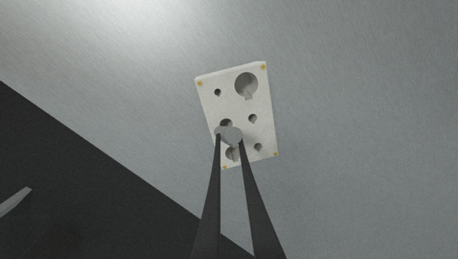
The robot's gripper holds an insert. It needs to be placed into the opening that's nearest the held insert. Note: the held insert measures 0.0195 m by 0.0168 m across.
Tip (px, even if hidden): (219, 132)
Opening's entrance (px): (226, 125)
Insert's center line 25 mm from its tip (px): (222, 132)
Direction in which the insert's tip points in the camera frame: [-0.21, -0.03, 0.98]
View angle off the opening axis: 21.6°

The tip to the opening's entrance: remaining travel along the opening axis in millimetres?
Can't tell exactly at this size: probably 0 to 9 mm. A closer look would settle it.
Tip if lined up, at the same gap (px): (226, 126)
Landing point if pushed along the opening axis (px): (219, 130)

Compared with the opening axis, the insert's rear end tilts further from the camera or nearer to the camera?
Nearer

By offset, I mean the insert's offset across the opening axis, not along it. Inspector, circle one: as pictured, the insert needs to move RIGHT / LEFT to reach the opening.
Right

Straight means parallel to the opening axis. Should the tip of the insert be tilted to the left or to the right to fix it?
The tip should be tilted to the right.

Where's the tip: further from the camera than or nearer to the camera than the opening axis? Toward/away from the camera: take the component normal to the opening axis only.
Further
